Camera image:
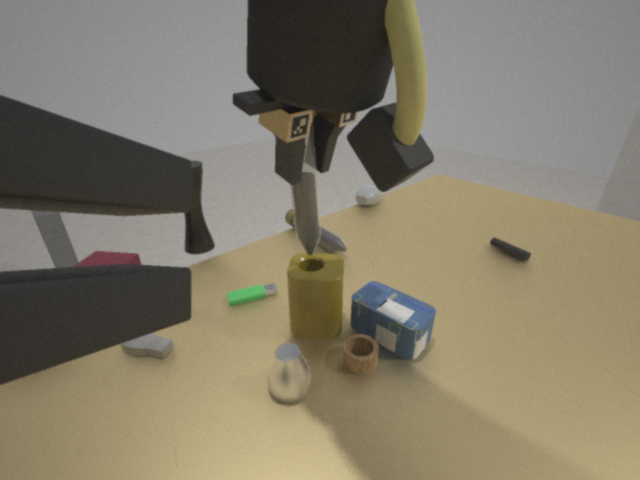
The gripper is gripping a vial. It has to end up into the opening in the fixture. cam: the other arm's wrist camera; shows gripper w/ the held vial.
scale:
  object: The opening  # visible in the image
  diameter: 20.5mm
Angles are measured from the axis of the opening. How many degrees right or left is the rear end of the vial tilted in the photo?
4° left.

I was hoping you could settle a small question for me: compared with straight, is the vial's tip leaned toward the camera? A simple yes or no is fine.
No

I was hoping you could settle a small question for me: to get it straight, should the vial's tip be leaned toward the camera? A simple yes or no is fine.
Yes

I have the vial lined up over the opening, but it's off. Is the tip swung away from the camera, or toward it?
Away from the camera.
